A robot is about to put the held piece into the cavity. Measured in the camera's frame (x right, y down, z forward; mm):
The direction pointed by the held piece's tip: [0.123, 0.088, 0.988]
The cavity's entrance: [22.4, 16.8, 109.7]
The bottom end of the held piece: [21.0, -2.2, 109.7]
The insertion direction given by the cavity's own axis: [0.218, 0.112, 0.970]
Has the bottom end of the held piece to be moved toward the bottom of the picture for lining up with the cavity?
yes

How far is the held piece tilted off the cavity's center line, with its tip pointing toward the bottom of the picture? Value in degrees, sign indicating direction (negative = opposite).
-1.5

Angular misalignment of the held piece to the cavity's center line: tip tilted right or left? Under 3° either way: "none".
left

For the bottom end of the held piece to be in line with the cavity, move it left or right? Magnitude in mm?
1 mm right
